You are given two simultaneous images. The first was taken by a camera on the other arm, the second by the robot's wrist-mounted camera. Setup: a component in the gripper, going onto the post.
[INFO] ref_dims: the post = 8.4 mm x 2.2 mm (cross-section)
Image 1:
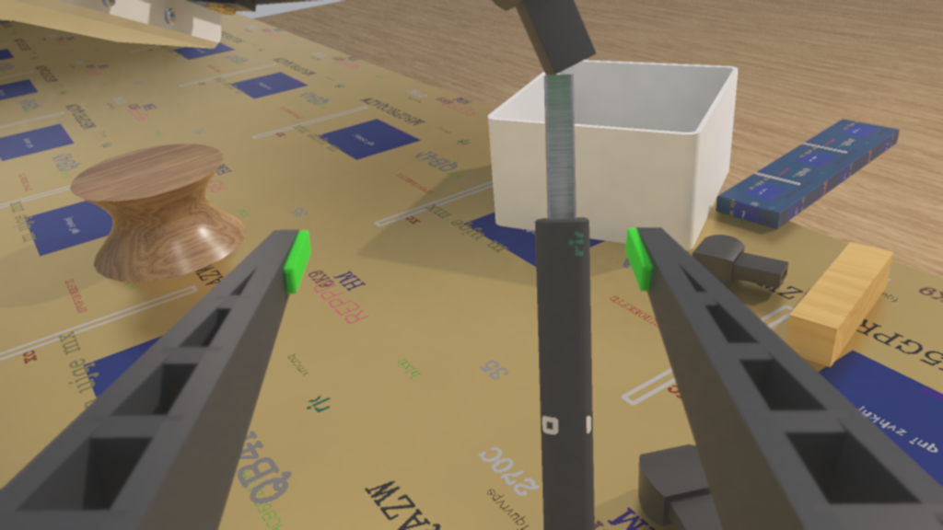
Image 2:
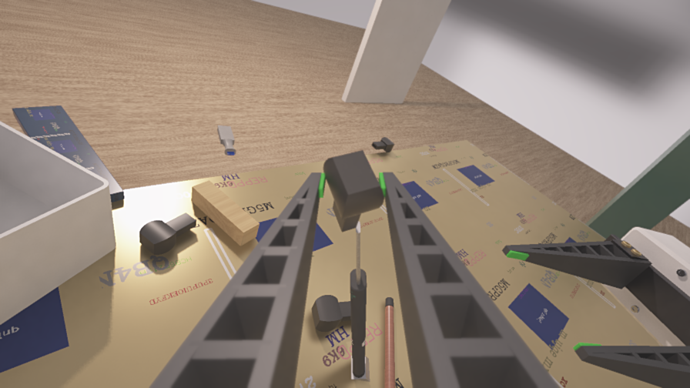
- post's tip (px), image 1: (558, 74)
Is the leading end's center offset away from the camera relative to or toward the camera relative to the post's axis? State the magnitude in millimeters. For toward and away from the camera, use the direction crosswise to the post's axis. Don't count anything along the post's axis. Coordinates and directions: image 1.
away, 6.8 mm
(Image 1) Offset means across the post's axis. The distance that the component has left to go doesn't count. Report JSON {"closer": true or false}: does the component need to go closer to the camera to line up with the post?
{"closer": true}
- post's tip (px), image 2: (358, 227)
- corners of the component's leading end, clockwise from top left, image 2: (332, 207), (346, 203), (356, 227), (341, 232)
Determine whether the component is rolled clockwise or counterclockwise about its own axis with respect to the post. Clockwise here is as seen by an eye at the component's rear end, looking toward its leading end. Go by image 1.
counterclockwise
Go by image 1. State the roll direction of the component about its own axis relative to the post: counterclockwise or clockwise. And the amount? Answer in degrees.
counterclockwise, 22 degrees
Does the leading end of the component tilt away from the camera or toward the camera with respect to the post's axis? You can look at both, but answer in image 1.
away
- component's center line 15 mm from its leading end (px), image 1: (550, 16)
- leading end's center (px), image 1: (571, 65)
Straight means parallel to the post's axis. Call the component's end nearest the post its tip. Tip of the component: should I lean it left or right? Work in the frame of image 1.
Left.
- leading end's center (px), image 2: (344, 217)
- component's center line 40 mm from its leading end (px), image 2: (355, 173)
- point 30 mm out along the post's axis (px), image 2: (357, 176)
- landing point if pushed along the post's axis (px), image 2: (344, 222)
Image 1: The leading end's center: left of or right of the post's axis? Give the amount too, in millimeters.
right, 3.7 mm
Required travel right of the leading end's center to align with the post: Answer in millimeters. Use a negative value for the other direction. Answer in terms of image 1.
-3.7
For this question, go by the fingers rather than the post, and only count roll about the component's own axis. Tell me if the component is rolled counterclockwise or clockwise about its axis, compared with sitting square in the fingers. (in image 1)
counterclockwise
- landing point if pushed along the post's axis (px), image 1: (571, 76)
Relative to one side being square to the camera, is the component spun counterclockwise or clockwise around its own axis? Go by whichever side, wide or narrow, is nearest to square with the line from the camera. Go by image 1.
counterclockwise
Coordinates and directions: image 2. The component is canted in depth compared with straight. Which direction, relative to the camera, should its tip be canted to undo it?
Toward the camera
